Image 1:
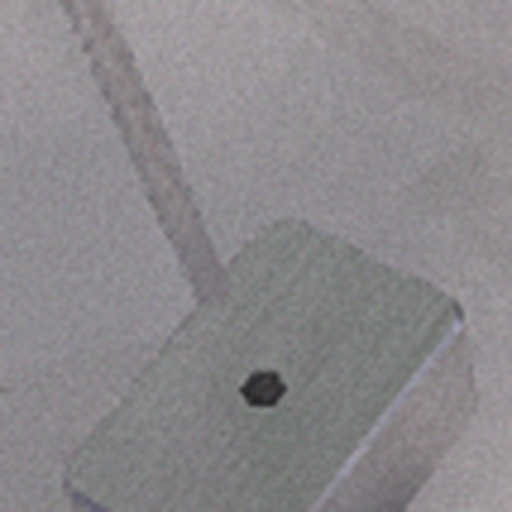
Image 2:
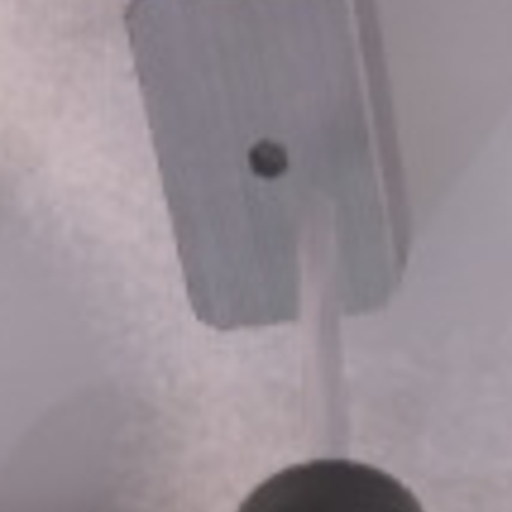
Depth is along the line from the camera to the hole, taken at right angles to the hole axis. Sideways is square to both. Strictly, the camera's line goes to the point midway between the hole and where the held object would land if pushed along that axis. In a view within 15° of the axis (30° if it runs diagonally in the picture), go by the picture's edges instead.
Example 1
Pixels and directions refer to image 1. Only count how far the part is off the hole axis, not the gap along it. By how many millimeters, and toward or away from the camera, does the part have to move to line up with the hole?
5.7 mm toward the camera.

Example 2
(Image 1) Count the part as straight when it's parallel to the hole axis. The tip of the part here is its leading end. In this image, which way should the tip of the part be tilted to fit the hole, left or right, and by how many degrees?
Left, 5 degrees

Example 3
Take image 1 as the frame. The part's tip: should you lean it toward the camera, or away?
away

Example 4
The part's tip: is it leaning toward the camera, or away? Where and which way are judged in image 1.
toward

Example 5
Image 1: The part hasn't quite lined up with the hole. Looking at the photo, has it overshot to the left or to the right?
It has overshot to the left.

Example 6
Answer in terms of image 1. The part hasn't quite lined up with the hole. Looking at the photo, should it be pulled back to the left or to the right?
It should be pulled back to the right.
